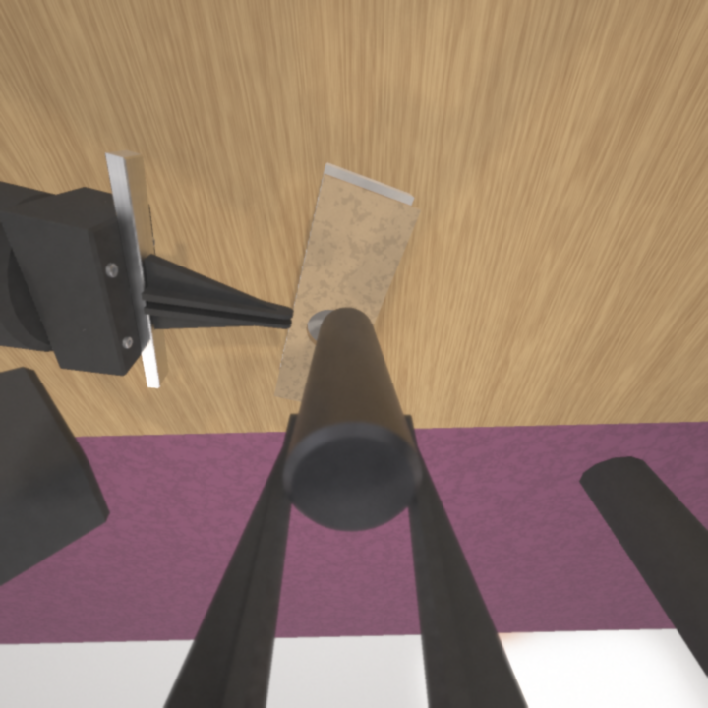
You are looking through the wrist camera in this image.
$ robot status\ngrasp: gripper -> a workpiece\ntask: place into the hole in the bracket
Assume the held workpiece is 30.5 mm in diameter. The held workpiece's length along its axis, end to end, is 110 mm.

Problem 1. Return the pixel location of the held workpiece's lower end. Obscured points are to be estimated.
(346, 333)

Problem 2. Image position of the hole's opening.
(330, 330)

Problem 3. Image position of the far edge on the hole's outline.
(329, 350)

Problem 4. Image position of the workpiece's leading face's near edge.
(348, 309)

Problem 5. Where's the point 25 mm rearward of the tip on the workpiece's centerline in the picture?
(347, 348)

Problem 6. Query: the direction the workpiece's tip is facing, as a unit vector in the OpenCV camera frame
[-0.04, -0.37, 0.93]

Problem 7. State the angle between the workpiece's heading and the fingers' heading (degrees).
24

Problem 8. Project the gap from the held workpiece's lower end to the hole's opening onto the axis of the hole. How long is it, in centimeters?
2.23 cm

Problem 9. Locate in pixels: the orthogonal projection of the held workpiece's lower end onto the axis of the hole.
(328, 350)

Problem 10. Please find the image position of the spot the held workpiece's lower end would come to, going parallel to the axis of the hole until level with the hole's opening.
(347, 314)

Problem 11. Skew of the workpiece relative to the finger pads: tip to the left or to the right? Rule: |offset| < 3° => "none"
none

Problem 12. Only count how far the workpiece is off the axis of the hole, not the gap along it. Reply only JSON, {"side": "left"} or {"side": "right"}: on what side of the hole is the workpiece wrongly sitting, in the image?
{"side": "right"}

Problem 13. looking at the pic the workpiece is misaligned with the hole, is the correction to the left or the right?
to the left

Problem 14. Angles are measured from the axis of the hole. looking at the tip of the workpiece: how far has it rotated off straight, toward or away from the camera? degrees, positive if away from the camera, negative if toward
+14°

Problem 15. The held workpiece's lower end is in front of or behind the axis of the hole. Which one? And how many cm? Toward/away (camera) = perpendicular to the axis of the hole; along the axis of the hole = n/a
1.28 cm in front

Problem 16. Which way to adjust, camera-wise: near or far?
Far.

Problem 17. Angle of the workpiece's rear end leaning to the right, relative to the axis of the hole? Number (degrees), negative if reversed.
0
